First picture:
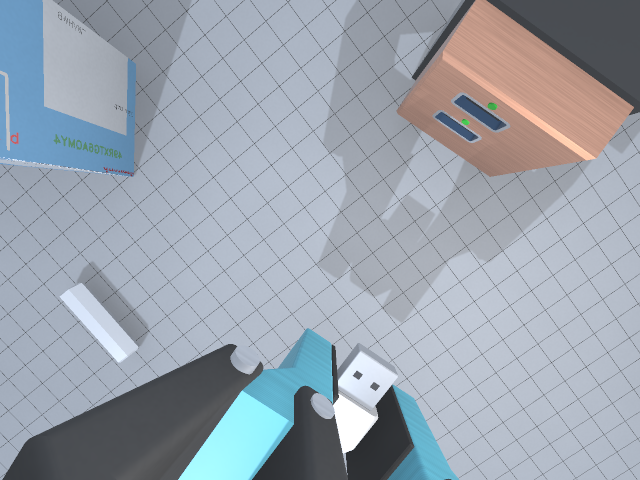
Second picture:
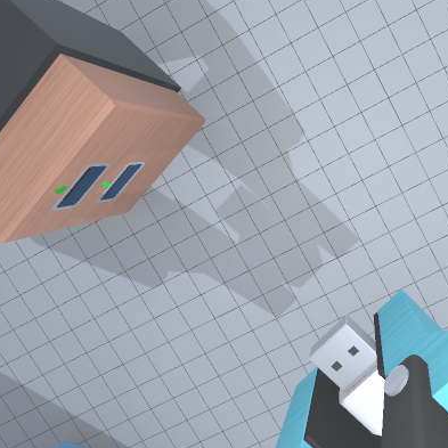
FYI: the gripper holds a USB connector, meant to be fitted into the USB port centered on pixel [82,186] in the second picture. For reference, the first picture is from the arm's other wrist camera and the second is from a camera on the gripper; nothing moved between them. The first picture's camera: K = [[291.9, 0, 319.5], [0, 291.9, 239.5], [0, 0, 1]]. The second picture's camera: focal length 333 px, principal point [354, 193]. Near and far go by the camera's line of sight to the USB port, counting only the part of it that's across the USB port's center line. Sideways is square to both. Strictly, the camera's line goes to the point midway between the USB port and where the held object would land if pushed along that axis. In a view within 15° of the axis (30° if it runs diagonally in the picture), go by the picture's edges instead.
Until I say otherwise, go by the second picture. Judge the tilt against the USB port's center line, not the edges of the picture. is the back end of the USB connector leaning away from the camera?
yes
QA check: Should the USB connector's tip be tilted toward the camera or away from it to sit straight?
The tip should be tilted 2° away from the camera.
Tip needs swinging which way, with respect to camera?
Away from the camera.
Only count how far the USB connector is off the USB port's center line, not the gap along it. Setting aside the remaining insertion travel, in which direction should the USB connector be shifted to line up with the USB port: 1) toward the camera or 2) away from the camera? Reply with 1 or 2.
2
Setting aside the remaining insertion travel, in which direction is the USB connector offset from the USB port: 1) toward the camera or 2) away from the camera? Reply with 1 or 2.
1
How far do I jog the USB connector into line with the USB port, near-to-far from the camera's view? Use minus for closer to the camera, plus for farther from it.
+8.5 mm
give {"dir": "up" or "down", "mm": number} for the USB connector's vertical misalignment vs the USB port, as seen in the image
{"dir": "up", "mm": 10.7}
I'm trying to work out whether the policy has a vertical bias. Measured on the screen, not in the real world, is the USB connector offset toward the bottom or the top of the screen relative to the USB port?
Top
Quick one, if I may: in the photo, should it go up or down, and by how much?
Down, 10.7 mm
